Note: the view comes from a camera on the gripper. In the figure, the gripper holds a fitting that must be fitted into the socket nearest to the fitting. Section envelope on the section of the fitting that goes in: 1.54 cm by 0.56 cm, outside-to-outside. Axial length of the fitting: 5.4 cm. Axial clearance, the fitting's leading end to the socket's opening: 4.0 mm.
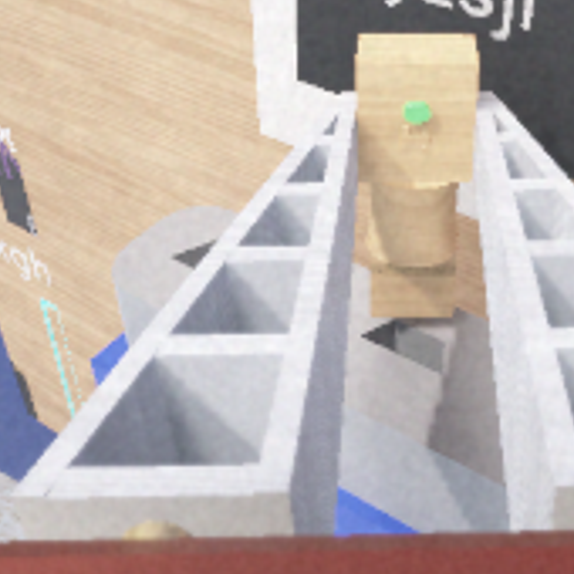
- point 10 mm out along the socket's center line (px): [411, 303]
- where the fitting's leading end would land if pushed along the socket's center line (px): [411, 322]
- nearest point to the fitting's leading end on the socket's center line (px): [410, 327]
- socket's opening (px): [409, 342]
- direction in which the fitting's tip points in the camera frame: [-0.02, 0.86, 0.51]
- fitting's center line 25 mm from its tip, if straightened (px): [414, 202]
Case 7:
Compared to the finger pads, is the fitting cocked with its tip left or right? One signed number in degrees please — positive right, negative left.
-2.0
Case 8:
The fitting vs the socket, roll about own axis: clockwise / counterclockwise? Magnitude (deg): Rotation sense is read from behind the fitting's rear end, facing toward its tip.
30.9° counterclockwise
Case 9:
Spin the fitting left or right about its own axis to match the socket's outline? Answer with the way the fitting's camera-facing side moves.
left
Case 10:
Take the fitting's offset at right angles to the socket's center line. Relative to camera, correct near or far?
Near
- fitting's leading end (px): [411, 307]
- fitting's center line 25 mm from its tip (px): [413, 198]
